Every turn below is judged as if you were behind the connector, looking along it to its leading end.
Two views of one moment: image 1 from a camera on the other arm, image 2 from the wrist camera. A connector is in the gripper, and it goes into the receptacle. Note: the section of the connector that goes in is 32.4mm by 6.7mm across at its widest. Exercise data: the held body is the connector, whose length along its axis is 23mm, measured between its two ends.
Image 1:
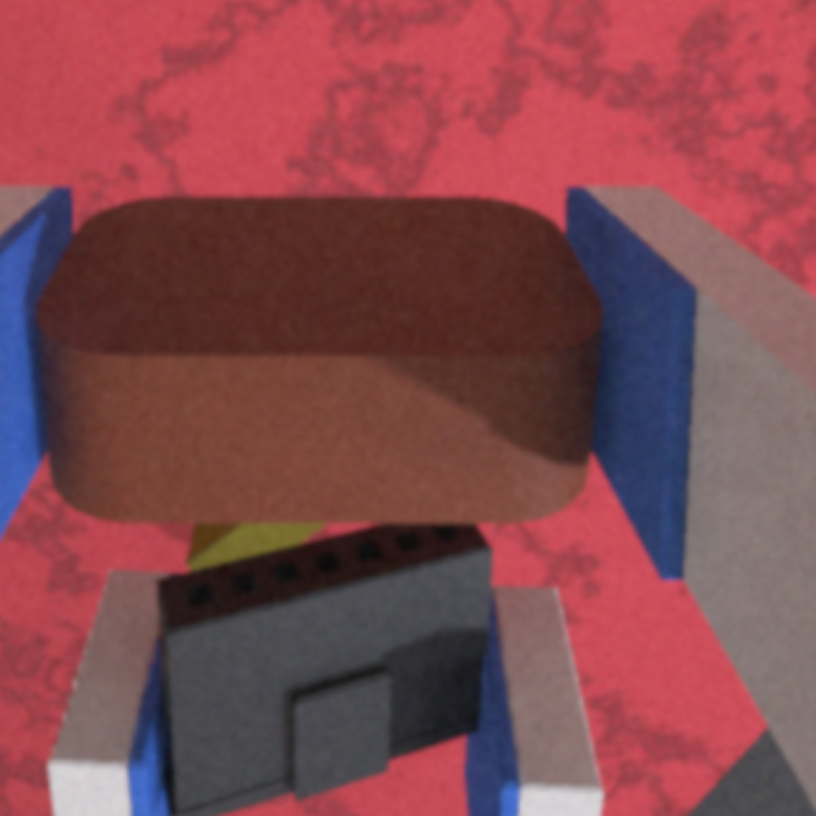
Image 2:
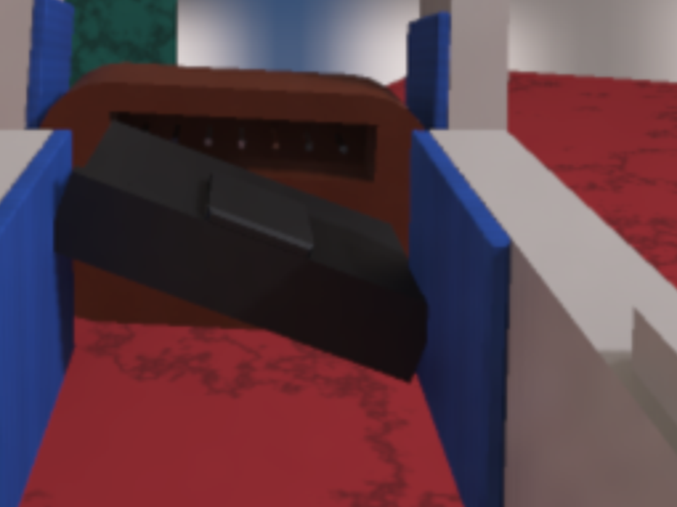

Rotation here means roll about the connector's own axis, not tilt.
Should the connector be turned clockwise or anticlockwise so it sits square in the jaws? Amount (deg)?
21° anticlockwise
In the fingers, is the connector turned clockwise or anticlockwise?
clockwise
